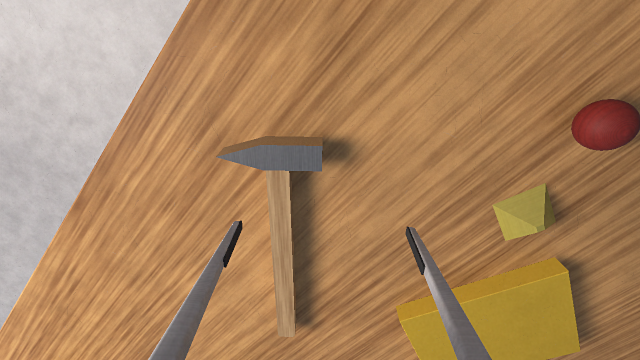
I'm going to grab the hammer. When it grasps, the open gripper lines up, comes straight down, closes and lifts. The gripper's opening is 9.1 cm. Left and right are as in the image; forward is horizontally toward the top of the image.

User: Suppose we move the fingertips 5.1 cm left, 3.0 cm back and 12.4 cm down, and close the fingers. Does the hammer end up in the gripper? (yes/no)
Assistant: yes

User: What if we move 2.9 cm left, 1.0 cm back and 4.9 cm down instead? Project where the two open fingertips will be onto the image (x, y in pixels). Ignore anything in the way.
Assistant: (220, 195) and (347, 200)

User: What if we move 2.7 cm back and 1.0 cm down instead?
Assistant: (251, 250) and (396, 256)
